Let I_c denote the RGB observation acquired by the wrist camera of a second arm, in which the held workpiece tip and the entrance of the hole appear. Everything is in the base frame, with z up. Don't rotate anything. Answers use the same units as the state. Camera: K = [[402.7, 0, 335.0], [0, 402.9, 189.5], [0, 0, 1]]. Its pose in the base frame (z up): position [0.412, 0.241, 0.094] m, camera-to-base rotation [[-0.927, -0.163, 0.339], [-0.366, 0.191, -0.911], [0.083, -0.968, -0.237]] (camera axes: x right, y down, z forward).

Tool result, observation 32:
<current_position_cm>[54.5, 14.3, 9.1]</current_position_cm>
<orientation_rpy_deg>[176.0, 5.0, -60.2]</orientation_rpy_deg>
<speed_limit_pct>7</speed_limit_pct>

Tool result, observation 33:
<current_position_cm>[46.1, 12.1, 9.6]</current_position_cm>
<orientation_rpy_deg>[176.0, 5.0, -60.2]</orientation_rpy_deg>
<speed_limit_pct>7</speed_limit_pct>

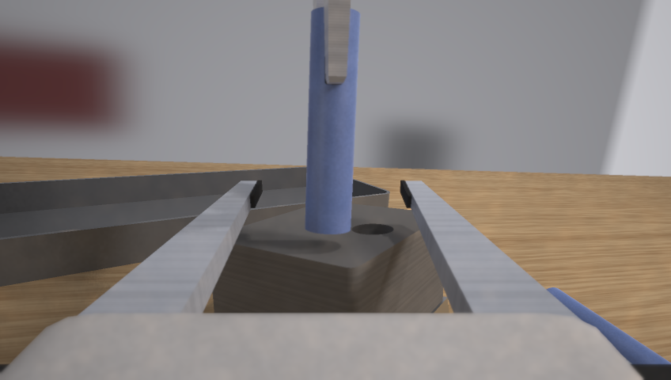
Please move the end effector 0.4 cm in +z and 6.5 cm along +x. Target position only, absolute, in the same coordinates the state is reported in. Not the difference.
[52.6, 12.1, 10.0]
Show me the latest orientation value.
[176.0, 5.0, -60.2]
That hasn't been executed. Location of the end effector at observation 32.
[54.5, 14.3, 9.1]
